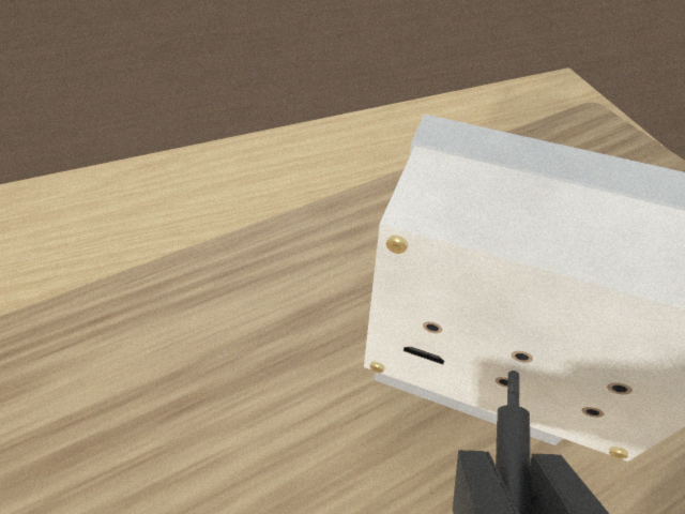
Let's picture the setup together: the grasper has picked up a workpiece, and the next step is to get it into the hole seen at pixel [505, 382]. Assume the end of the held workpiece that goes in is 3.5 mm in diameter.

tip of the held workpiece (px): (513, 372)
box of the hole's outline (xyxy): [498, 378, 511, 385]
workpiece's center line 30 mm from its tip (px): (512, 465)
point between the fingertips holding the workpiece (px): (506, 483)
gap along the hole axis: 0.3 mm
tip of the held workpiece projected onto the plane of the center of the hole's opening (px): (513, 371)
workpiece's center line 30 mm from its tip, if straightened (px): (498, 463)
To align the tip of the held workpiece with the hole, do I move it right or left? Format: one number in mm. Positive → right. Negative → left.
-2.1
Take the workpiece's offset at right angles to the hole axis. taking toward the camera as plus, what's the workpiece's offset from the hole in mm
+8.2 mm
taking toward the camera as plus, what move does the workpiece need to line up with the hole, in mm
-8.2 mm
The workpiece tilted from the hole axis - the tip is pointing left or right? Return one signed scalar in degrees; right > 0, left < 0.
-7
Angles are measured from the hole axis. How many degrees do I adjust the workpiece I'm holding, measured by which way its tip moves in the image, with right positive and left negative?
7°
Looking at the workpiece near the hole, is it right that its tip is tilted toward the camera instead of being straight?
No
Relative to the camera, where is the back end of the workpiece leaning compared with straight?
Toward the camera
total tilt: 8°
